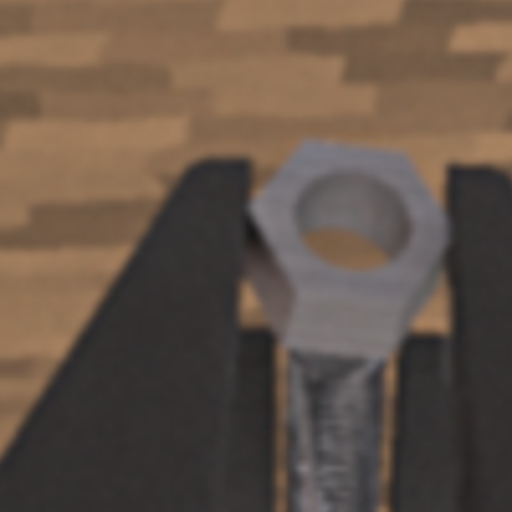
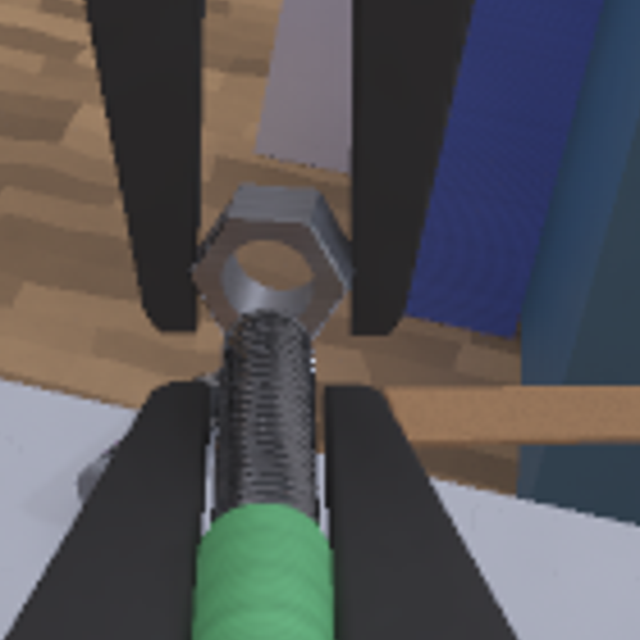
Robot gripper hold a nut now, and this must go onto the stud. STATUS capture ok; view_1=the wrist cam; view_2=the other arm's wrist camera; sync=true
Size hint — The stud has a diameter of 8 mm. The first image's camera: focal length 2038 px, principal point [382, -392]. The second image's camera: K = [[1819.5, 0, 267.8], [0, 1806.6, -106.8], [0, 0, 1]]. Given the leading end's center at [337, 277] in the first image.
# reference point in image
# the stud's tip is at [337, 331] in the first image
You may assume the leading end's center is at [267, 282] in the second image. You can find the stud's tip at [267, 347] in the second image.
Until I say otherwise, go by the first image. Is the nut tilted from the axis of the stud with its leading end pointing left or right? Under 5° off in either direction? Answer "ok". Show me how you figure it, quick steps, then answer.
Leading end at [337, 277]
10 mm back along its center line: [360, 191]
If it were straight, that would be at [339, 189]
The difference has a component of 20.9 px right
At about 14.43 px/mm, that's 20.9 / 14.43 = 1.4 mm
Its tail end leans asin(1.4 / 10) = 8° that way, so its leading end points left
Answer: Left
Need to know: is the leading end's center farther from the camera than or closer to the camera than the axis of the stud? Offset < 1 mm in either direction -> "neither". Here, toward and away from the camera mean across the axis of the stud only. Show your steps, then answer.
The first image: leading end at [337, 277], stud at [337, 331]
The second image: leading end at [267, 282], stud at [267, 347]
Let g be the gap along the axis, d the offset away from the first image's camera, and s the offset to the right in the first image
s ≈ -0.1 mm
In the first image it looks 3.7 mm out along the axis: 0.56 g + 0.83 d = 3.7
In the second image it looks 5.7 mm out along the axis: 0.49 g - 0.87 d - 0.01 s = 5.7
Solving: g = 8.9 mm, d = -1.5 mm
Answer: Closer
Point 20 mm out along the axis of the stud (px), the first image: [342, 161]
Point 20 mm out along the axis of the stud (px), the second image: [269, 243]
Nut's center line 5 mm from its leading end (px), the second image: [276, 258]
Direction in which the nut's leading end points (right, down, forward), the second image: [-0.15, 0.25, -0.96]
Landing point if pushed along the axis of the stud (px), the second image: [267, 331]
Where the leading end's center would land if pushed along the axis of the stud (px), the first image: [335, 349]
